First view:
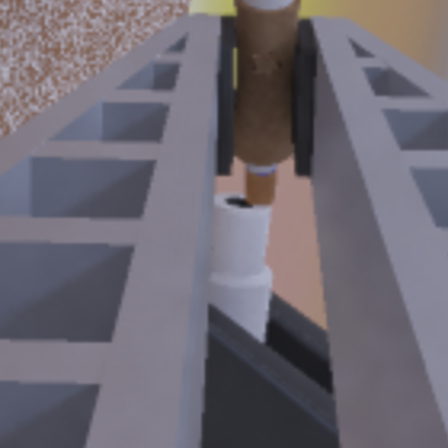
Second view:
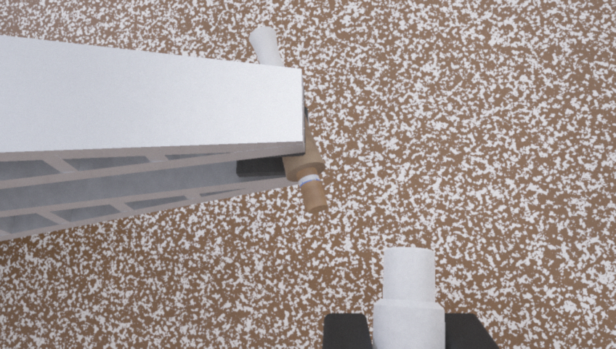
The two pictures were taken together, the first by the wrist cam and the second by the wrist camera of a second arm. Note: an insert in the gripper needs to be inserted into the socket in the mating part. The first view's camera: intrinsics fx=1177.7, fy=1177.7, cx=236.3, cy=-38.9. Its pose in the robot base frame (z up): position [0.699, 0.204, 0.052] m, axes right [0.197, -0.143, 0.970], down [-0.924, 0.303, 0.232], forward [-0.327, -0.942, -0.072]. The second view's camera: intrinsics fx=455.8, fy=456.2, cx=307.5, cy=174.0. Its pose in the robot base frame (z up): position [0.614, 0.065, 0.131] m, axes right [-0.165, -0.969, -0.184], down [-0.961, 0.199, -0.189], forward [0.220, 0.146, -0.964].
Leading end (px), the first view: (259, 197)
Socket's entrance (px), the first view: (240, 202)
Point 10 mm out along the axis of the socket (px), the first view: (250, 131)
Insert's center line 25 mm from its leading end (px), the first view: (266, 20)
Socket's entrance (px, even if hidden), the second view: (409, 250)
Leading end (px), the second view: (318, 209)
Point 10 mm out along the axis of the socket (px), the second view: (409, 194)
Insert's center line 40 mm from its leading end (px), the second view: (263, 38)
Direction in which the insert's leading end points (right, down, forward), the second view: [0.28, 0.88, -0.38]
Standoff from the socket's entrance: 6.1 mm
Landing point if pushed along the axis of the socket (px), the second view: (315, 243)
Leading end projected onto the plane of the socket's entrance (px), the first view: (253, 244)
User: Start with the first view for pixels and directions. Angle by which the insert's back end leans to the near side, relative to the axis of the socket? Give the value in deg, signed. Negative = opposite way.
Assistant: 21.4
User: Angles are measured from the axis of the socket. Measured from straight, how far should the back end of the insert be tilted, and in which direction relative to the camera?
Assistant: 21.4°, away from the camera
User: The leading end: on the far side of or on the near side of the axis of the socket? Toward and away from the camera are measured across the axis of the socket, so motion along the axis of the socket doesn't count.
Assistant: Near side
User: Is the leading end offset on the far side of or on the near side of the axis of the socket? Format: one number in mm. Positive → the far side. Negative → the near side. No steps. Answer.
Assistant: -16.2
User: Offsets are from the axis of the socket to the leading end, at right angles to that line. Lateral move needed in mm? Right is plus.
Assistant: -2.4 mm
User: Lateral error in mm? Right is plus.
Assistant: 2.4 mm
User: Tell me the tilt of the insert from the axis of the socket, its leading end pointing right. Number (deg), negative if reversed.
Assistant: 4.8
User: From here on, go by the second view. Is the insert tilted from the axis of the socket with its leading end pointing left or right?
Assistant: Right
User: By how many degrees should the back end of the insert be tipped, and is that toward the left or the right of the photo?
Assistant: 21.2°, toward the right.
